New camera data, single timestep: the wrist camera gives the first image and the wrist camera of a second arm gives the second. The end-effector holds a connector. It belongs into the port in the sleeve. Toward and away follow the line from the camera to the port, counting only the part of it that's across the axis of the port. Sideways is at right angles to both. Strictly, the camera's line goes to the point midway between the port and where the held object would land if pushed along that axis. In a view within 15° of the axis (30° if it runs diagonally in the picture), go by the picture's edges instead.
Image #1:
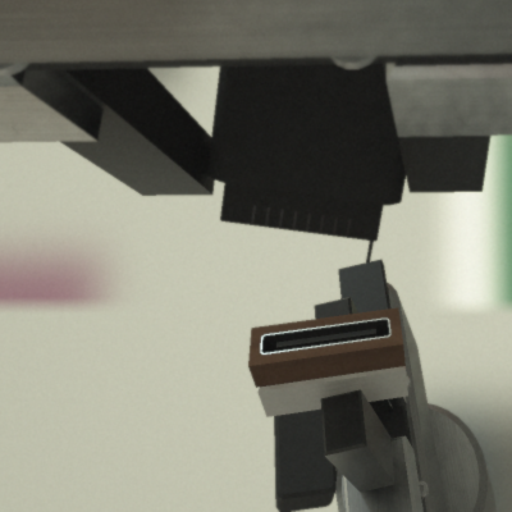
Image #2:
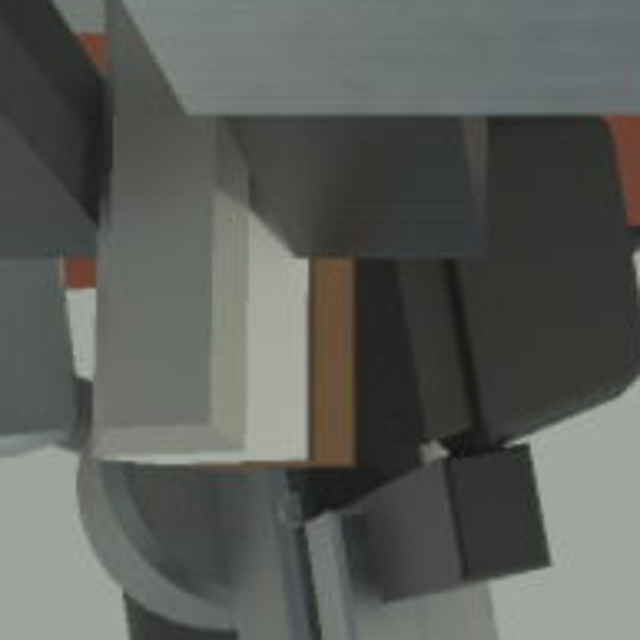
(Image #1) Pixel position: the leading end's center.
(300, 228)

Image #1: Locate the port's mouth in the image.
(326, 335)

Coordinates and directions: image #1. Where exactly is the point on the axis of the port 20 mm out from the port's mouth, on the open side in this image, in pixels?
(313, 280)

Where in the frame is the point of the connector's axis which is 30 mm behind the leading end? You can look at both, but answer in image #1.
(324, 74)

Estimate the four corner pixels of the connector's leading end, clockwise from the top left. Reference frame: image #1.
(223, 214), (375, 234), (377, 242), (219, 221)

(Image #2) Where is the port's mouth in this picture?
(288, 242)

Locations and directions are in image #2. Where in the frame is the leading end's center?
(385, 306)

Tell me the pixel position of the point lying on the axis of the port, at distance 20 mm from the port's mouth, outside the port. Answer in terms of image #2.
(364, 279)

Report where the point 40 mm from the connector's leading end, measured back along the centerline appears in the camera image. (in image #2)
(597, 248)

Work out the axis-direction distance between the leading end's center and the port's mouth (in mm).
39.9 mm

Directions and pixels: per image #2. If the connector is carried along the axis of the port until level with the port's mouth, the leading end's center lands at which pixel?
(242, 241)

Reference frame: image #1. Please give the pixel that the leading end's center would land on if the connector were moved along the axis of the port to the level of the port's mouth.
(327, 349)

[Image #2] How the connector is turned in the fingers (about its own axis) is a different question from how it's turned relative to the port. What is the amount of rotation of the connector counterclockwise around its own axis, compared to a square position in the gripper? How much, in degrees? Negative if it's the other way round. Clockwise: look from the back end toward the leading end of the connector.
10

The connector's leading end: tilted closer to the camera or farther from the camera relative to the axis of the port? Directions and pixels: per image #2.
farther

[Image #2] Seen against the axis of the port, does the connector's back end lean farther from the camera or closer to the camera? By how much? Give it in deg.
closer, 16°

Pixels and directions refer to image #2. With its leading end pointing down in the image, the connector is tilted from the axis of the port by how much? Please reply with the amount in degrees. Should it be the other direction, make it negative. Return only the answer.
26

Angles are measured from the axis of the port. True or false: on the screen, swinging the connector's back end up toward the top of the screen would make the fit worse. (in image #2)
True

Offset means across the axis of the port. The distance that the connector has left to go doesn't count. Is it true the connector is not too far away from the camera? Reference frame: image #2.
No

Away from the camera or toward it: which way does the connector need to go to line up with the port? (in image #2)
toward

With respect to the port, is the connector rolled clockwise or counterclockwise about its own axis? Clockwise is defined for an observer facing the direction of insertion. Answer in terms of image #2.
clockwise
